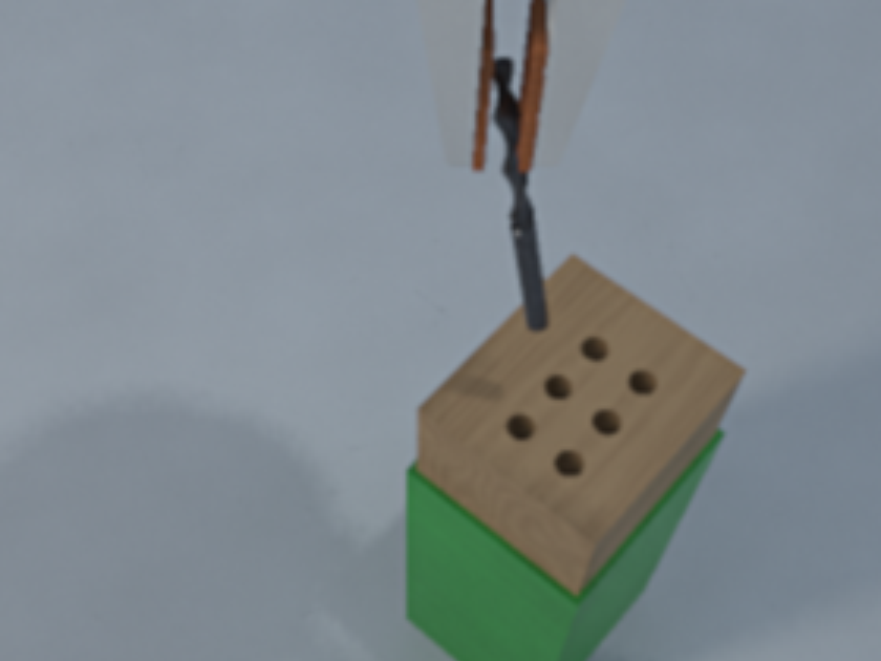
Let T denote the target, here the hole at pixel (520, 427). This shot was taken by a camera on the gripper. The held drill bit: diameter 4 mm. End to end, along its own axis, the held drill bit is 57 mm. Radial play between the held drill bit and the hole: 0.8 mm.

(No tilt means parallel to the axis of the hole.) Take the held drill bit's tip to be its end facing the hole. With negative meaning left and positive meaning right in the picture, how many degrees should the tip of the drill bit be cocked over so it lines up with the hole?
-11°
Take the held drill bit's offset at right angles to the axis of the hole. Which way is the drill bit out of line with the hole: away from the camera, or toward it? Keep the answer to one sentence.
It is out of line away from the camera.
